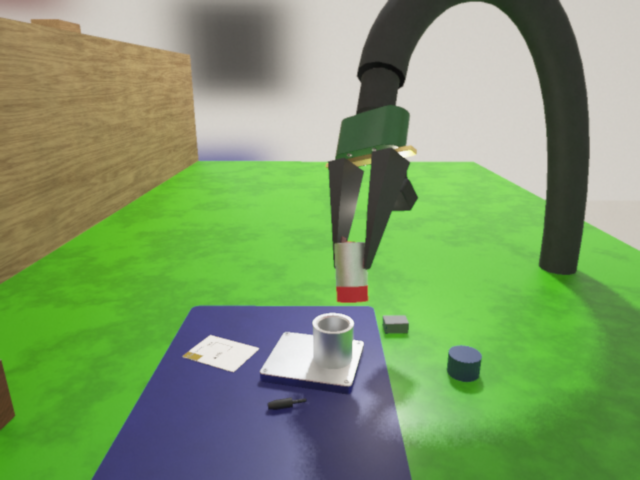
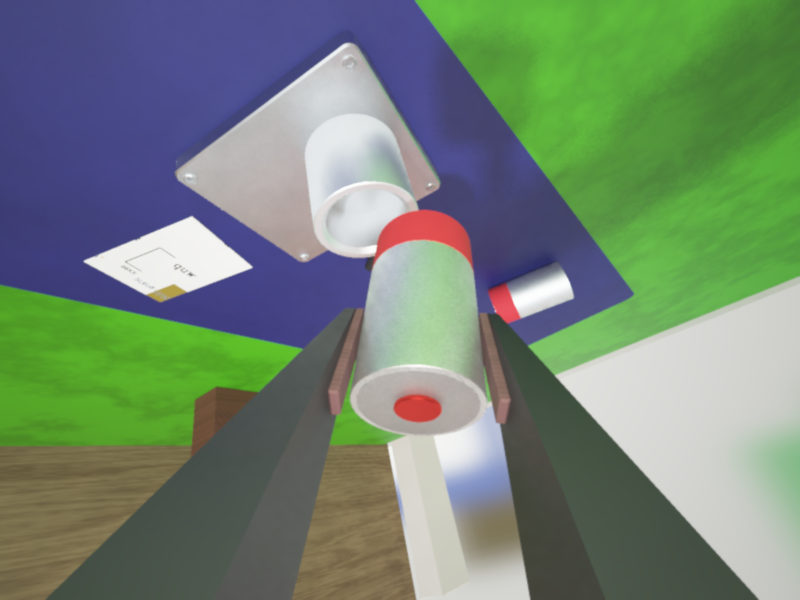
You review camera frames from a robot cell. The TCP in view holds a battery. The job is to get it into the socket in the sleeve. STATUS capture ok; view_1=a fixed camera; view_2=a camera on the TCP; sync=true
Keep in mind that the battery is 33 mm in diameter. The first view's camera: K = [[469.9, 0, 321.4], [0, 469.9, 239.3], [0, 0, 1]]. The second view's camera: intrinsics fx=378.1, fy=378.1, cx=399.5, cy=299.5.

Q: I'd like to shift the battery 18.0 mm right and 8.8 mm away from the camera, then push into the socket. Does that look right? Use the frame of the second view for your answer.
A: Not yet. That move goes the wrong way. Tilt the battery's rear end 13° right and 16° away from the camera, pivoting on its tip. Shift the battery 18.0 mm left and 8.8 mm away from the camera. Then slide it straight in.
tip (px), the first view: (352, 301)
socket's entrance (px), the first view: (333, 323)
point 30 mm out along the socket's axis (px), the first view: (333, 297)
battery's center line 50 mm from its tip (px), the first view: (350, 253)
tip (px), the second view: (423, 250)
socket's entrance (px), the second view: (367, 224)
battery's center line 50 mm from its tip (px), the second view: (419, 368)
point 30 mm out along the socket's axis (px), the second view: (380, 284)
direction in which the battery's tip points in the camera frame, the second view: [0.07, -0.71, 0.70]
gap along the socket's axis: 26.4 mm
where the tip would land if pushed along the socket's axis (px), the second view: (407, 197)
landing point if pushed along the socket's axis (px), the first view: (352, 324)
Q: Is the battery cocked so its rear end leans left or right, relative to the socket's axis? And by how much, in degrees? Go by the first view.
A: left, 3°
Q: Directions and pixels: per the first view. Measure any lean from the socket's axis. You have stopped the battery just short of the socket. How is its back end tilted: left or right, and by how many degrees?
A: Left, 3°
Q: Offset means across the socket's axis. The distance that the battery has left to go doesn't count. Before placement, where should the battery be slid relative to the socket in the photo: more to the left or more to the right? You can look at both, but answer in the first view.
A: It should be slid more to the left.
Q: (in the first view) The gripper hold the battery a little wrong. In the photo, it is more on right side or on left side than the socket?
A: Right side
